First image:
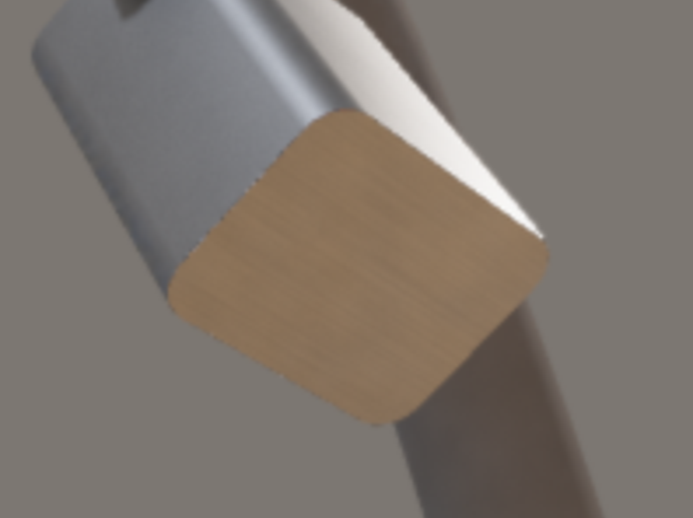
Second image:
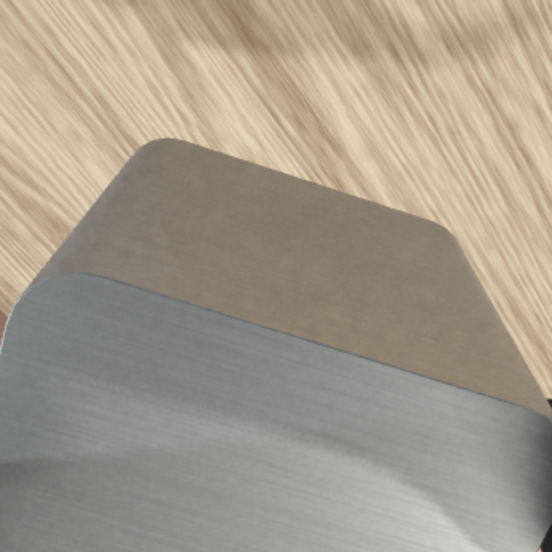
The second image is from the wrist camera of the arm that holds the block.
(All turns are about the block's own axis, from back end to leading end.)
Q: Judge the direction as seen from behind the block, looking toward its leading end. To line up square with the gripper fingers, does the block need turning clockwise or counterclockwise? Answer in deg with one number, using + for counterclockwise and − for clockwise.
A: 18

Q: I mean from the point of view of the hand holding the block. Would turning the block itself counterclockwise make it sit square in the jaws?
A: Yes

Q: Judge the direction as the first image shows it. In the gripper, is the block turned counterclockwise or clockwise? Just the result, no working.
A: Counterclockwise

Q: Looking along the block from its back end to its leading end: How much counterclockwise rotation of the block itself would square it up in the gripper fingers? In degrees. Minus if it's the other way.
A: 18
